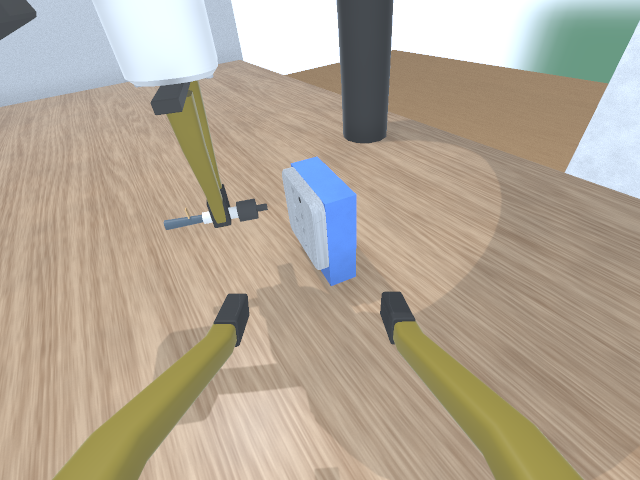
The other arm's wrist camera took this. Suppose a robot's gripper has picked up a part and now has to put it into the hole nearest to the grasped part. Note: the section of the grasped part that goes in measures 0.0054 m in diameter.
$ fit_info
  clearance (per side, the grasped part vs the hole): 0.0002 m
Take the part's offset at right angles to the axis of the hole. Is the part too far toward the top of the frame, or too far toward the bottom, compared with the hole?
Too far toward the top

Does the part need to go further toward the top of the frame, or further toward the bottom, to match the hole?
Further toward the bottom

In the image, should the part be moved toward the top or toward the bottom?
Bottom

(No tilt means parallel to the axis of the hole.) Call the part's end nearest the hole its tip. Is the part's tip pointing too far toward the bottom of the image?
Yes

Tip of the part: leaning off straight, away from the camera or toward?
Toward
